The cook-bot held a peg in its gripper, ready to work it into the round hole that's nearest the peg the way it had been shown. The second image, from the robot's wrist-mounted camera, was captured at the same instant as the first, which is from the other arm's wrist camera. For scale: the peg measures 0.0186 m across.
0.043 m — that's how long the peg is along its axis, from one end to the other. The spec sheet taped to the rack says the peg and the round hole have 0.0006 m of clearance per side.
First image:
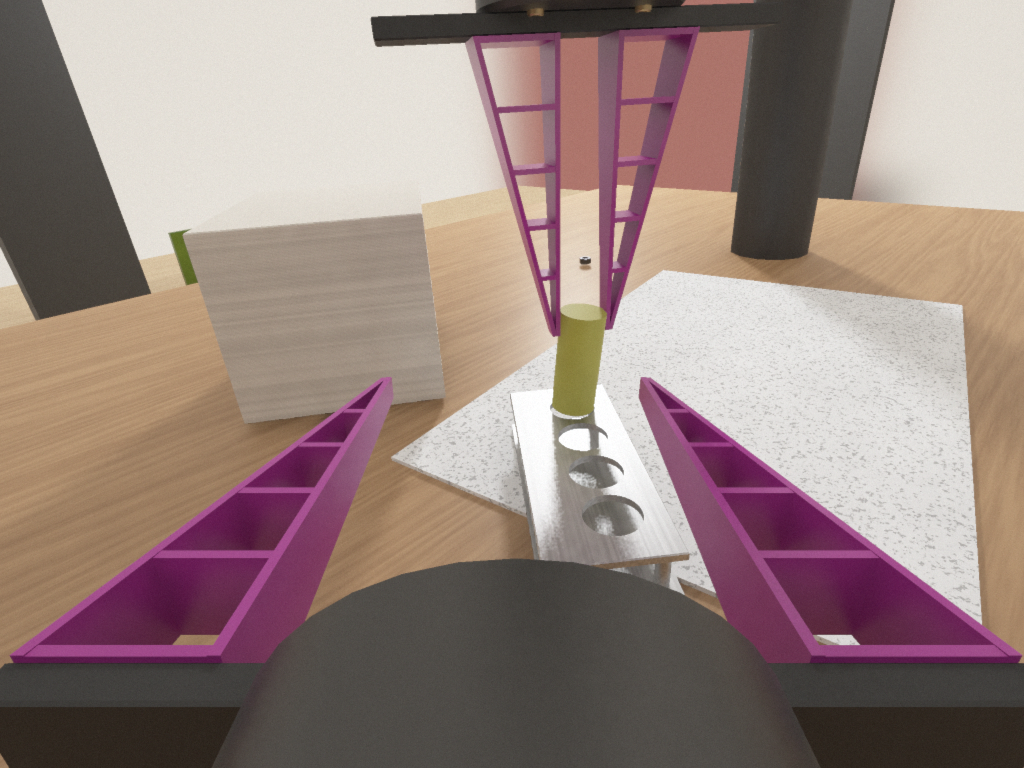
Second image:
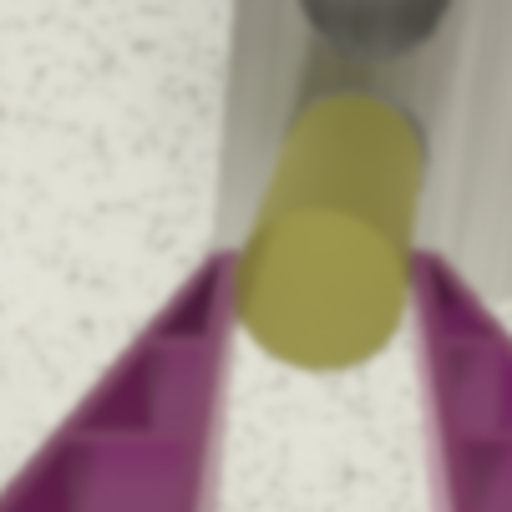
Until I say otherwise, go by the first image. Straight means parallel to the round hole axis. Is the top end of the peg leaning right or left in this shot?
Right.

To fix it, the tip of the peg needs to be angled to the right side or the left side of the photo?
It needs to be angled to the right side.

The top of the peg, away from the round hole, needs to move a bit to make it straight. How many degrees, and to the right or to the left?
6° to the left
